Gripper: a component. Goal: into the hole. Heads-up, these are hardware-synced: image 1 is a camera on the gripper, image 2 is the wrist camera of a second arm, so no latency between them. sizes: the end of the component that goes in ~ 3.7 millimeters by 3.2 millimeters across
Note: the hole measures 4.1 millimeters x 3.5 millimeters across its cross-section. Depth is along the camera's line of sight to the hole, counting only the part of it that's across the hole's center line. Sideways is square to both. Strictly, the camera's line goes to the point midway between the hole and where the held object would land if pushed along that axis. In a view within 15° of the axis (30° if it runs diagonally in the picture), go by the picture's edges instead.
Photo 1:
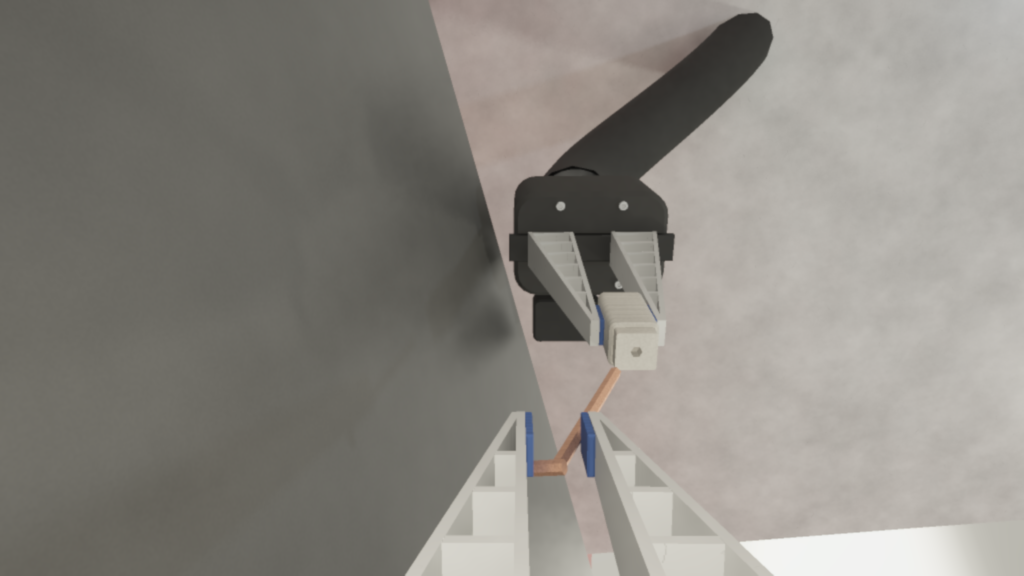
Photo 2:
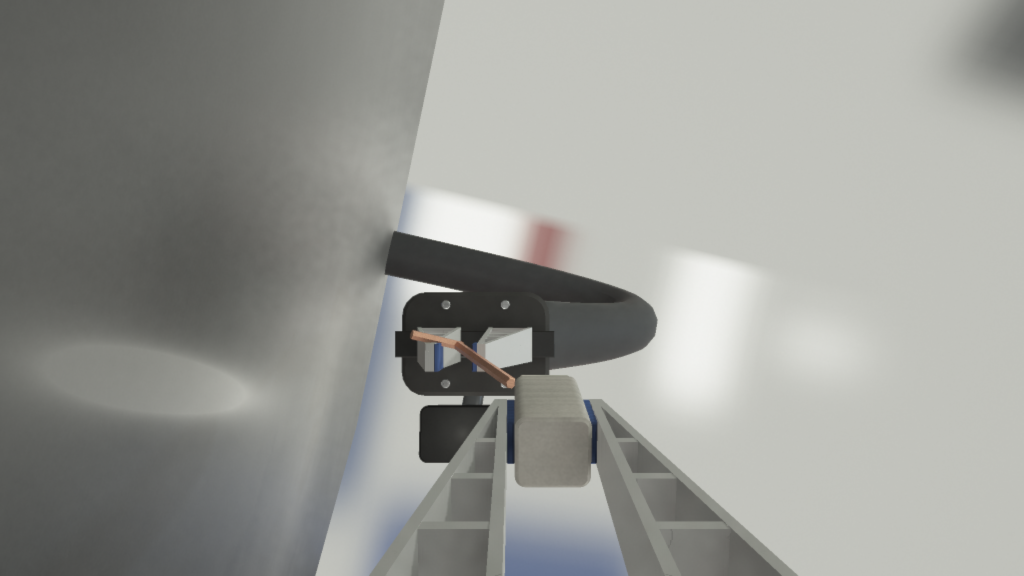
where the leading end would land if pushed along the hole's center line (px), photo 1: [608, 350]
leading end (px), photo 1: [615, 371]
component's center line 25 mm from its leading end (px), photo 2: [482, 363]
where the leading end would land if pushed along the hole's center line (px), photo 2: [510, 400]
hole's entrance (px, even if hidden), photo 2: [544, 397]

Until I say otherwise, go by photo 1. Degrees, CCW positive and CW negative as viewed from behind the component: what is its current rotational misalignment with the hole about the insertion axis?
18°

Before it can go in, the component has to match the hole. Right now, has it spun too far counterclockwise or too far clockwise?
counterclockwise

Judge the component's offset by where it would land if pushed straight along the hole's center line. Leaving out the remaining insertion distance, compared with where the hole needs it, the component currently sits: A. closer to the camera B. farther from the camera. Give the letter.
A

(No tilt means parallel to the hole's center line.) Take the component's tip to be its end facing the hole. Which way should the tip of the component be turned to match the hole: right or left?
Left

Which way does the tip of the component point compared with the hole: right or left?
Right
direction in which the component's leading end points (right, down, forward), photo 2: [0.39, 0.13, -0.91]
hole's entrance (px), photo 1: [636, 352]
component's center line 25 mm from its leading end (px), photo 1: [592, 409]

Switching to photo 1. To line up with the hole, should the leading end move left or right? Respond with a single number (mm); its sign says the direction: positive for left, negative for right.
-9
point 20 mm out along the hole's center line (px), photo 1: [648, 380]
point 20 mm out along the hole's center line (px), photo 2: [540, 376]

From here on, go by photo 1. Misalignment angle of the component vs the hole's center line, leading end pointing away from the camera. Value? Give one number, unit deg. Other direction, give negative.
9

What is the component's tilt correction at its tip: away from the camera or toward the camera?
The tip needs 9° toward the camera.
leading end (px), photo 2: [510, 383]
